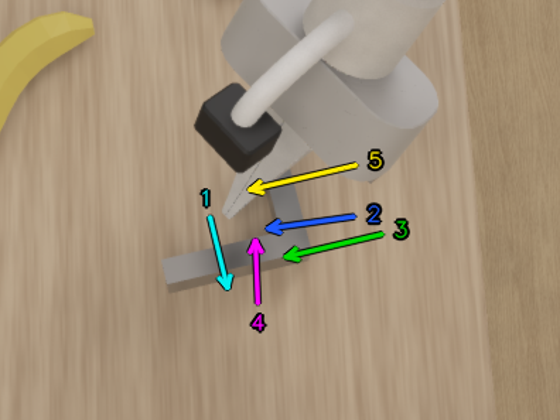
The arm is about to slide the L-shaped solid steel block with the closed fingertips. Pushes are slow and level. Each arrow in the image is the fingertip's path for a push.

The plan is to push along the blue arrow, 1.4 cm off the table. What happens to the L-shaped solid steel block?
It slides along with almost no turn.
